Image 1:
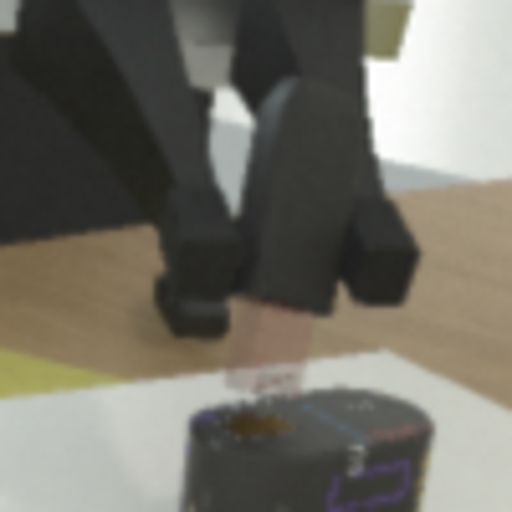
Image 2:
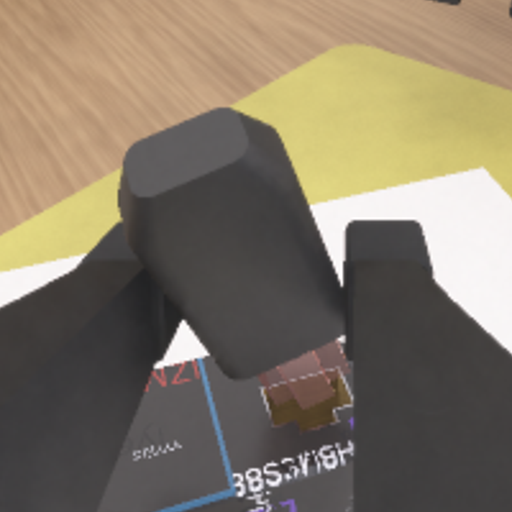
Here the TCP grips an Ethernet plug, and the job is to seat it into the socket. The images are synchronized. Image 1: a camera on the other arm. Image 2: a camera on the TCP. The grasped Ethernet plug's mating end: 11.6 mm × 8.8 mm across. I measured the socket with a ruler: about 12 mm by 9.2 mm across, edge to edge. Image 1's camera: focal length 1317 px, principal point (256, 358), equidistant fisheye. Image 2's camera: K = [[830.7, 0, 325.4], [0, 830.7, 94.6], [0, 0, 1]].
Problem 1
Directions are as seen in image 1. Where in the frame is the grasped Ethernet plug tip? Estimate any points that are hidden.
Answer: (261, 394)
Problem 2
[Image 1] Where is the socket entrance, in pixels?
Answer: (258, 426)
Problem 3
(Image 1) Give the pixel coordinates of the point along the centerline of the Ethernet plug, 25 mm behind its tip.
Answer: (288, 247)
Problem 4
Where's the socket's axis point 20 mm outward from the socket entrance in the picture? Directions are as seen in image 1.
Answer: (271, 312)
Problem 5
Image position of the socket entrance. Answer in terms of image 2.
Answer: (307, 396)
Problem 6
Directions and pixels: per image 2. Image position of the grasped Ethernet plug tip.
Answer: (306, 369)
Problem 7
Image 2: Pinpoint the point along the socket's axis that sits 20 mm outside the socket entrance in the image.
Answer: (302, 295)
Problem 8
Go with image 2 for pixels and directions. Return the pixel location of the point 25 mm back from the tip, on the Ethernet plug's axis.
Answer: (261, 286)
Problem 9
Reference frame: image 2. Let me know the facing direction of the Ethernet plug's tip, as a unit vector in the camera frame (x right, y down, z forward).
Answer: [0.21, 0.65, 0.73]
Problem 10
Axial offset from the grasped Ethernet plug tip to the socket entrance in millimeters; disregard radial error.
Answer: 5.8 mm
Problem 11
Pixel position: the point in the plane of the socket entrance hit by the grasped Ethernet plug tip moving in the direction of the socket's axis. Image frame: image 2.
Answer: (308, 396)
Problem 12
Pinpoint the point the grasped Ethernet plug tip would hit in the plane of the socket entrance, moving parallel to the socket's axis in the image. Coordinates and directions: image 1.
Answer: (257, 426)
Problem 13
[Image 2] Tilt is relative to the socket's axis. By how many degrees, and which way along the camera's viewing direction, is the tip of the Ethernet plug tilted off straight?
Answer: 19° away from the camera
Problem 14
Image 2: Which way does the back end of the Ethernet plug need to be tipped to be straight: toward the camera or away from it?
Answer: The back end needs to be tipped away from the camera.
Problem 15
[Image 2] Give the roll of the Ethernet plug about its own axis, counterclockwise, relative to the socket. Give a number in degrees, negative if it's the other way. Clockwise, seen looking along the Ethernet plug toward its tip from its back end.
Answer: 0
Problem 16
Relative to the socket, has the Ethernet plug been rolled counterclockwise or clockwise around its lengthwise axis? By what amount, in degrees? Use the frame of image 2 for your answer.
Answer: 0 deg
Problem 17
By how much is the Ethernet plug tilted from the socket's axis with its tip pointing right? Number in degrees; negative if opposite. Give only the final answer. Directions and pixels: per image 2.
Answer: 12
